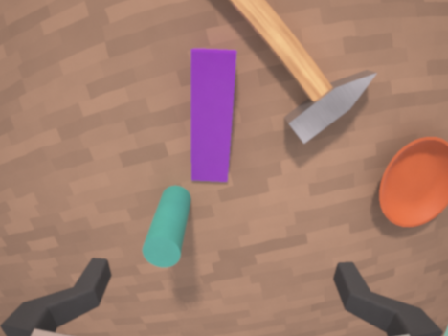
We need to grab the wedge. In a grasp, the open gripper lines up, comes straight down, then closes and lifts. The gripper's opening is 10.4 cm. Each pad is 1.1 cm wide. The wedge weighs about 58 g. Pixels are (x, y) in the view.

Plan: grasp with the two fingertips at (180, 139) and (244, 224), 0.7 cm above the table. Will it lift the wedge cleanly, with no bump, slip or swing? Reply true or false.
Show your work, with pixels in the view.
Way in: clear.
The fingers overlap it by 0.4 cm from their tips.
They only catch its edge, so the first finger pushes it aside.
Answer: false
